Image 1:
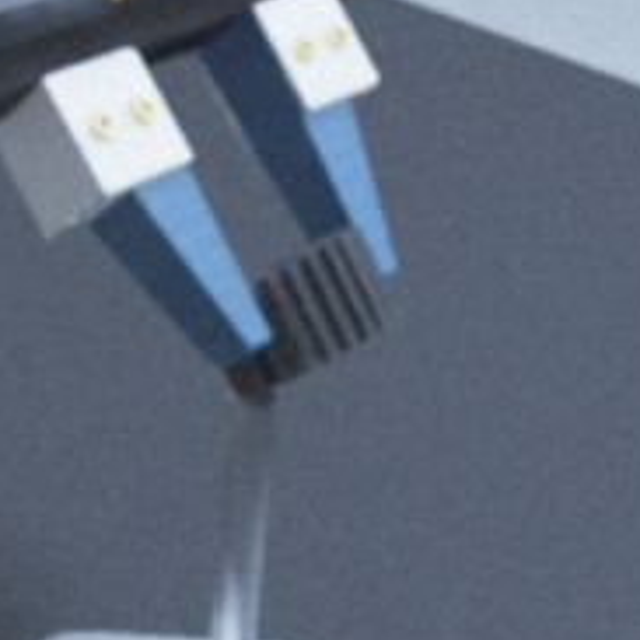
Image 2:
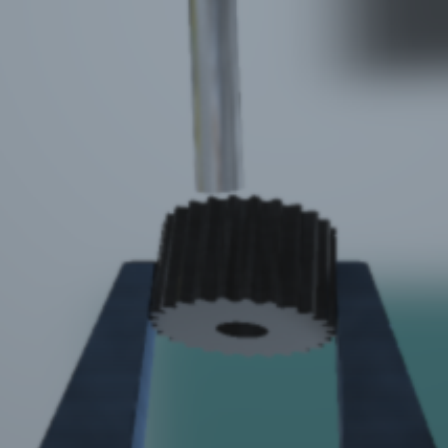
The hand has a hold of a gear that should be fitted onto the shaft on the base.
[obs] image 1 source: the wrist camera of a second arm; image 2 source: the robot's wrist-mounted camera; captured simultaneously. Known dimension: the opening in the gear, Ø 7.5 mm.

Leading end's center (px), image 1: (318, 355)
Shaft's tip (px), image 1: (253, 396)
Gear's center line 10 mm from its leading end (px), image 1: (287, 293)
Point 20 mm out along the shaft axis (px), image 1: (264, 268)
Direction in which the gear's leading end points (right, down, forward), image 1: [0.47, 0.87, 0.16]
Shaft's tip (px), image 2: (219, 188)
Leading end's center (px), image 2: (250, 232)
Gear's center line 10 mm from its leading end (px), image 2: (244, 299)
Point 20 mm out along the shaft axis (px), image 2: (225, 334)
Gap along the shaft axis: 7.9 mm
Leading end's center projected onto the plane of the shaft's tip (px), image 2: (247, 178)
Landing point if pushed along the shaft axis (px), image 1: (312, 405)

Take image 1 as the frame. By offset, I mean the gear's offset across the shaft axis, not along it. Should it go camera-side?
No.

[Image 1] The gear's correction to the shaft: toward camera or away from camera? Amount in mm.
Away from camera, 1.5 mm.

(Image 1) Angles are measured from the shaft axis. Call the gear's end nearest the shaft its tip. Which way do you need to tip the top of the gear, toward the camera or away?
toward

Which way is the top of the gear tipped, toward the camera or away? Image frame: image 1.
away

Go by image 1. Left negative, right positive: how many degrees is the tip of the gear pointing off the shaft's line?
31°

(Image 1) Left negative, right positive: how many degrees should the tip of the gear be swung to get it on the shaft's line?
-31°

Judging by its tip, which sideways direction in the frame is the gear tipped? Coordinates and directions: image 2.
Right
